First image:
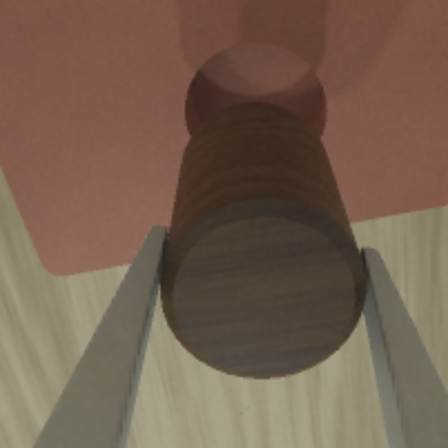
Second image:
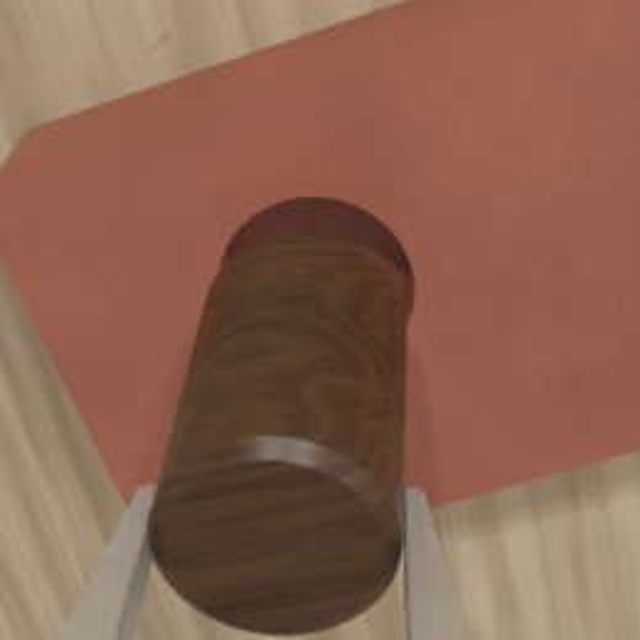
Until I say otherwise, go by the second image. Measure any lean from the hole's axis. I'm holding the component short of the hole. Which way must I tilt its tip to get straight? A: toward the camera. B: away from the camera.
B
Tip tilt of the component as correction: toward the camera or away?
As correction, the tip should be tilted 4.8° away from the camera.
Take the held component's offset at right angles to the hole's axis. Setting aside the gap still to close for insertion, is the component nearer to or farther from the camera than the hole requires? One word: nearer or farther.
nearer
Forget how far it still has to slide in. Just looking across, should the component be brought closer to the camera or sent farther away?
farther away
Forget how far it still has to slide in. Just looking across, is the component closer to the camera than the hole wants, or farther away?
closer
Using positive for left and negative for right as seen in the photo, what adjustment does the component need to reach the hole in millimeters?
-1.0 mm
